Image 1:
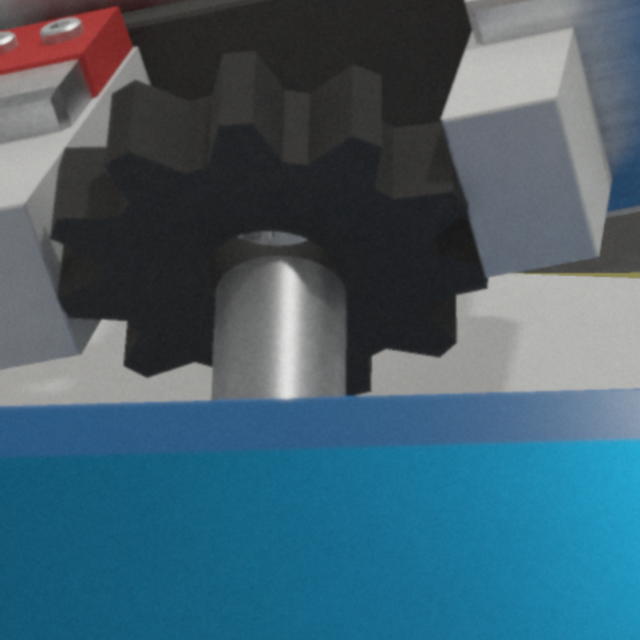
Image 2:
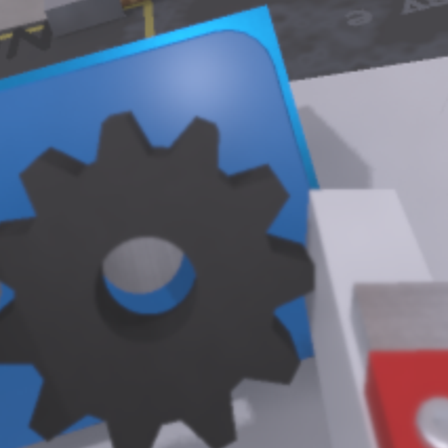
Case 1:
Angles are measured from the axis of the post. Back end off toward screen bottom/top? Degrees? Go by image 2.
Toward screen bottom, 3°

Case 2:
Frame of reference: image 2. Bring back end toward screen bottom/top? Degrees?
Toward screen top, 3°

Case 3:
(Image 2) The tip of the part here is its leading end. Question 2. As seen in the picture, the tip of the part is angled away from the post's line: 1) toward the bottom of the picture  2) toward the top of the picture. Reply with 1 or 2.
2

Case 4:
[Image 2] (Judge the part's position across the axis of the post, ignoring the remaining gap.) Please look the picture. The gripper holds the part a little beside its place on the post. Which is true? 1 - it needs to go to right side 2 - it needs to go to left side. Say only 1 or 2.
2

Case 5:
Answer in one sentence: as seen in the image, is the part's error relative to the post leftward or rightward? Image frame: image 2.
Its error is rightward.

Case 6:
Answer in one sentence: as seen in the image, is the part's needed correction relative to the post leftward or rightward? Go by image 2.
Its needed correction is leftward.

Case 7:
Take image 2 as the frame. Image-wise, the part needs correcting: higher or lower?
Higher

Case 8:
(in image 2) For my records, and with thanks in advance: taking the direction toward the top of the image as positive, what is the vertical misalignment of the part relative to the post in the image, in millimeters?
-1 mm
